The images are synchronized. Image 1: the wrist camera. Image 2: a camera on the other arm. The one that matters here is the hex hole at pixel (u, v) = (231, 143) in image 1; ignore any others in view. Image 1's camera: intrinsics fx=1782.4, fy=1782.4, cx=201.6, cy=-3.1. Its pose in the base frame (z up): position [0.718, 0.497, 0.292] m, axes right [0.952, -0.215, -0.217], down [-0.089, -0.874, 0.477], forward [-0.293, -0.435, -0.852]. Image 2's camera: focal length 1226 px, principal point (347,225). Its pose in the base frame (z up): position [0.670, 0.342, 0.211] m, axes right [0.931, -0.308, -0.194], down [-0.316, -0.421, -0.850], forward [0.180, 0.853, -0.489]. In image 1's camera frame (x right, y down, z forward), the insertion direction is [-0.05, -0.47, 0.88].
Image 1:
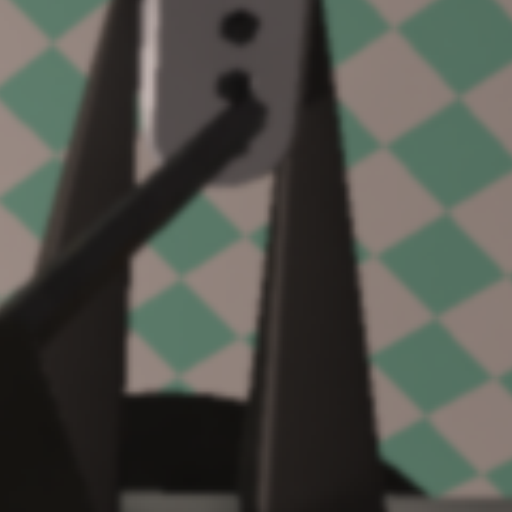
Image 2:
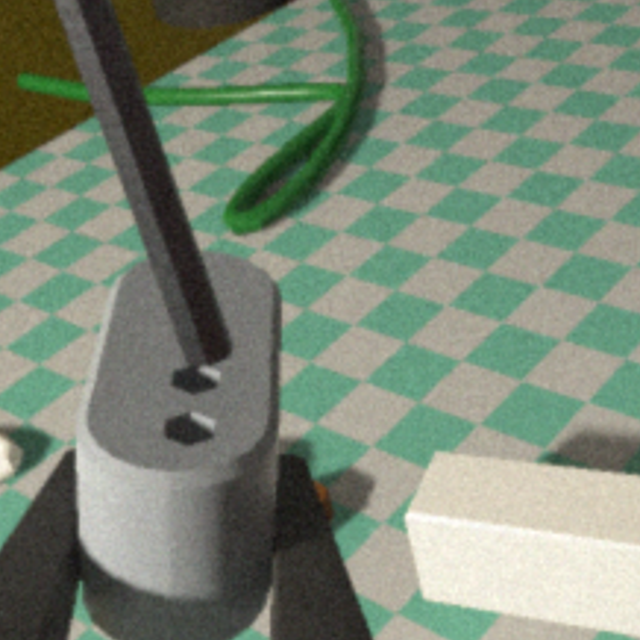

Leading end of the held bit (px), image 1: (250,113)
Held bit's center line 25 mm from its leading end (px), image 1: (161,196)
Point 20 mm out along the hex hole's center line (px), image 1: (246,275)
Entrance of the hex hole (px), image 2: (189,428)
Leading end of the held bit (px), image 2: (212,359)
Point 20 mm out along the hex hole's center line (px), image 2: (192,171)
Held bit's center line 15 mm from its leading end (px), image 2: (142,166)
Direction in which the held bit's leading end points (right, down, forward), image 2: [0.30, 0.93, 0.21]
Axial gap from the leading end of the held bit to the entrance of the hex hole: 2.6 mm
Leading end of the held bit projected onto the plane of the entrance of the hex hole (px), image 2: (211,388)
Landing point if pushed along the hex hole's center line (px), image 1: (248,98)
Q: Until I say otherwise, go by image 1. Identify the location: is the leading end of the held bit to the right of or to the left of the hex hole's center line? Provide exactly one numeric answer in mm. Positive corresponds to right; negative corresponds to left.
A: 2.1
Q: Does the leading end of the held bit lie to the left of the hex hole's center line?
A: No
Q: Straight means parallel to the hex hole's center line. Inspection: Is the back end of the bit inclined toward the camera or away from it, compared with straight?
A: The back end is inclined 19° toward the camera.
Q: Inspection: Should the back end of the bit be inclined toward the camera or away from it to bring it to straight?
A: The back end should be inclined 19° away from the camera.
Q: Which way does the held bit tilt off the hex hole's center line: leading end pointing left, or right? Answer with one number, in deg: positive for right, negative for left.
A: 18
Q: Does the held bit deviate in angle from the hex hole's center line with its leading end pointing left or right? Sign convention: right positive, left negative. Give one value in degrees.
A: 18
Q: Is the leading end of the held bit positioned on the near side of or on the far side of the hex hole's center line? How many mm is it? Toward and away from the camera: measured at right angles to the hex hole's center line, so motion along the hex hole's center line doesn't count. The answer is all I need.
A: 4.6 mm to the near side
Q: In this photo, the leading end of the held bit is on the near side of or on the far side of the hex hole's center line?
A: Near side
